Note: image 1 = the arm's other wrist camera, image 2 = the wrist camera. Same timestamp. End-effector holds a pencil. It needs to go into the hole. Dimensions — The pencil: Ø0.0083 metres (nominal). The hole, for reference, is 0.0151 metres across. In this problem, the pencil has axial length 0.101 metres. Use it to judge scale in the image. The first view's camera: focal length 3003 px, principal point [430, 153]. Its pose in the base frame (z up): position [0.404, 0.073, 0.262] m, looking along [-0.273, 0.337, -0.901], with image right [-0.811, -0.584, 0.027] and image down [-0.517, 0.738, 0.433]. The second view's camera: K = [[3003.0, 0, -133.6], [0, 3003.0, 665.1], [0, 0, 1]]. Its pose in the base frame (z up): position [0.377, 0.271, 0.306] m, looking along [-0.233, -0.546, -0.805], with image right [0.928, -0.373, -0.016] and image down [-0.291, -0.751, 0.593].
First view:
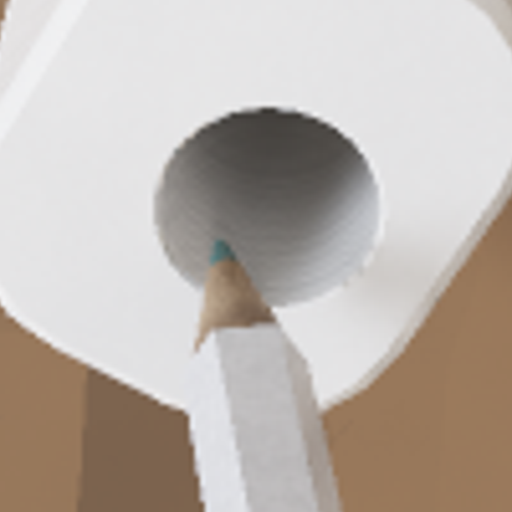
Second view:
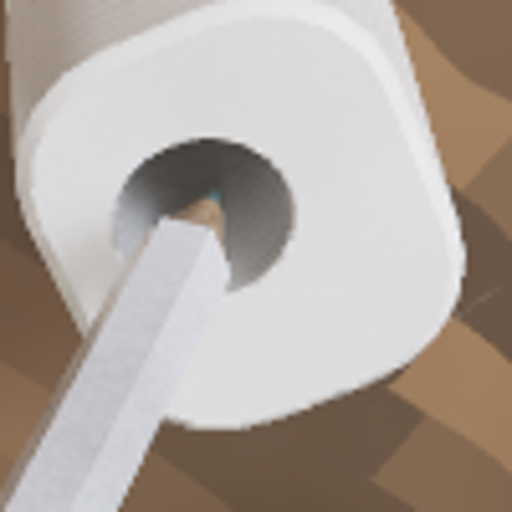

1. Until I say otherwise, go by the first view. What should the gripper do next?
Swing the pencil's back end 10° left and 14° toward the camera, pivoting on its leading end. Move the pencil 3.2 mm right. Then slide it straight in.
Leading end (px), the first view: [219, 243]
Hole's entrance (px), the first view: [269, 211]
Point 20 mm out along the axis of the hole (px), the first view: [262, 356]
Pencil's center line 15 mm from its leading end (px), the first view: [251, 399]
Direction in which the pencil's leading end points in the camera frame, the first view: [-0.19, -0.64, 0.75]
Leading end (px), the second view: [215, 195]
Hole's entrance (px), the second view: [203, 222]
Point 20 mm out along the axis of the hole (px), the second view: [221, 342]
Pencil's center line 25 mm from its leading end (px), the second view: [141, 339]
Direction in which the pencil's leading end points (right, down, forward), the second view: [0.32, -0.56, 0.76]
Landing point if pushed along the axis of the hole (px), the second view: [213, 184]
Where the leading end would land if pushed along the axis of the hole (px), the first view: [220, 229]
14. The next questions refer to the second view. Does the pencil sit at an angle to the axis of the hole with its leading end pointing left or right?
Right
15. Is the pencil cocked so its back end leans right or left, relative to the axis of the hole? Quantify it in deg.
Left, 17°
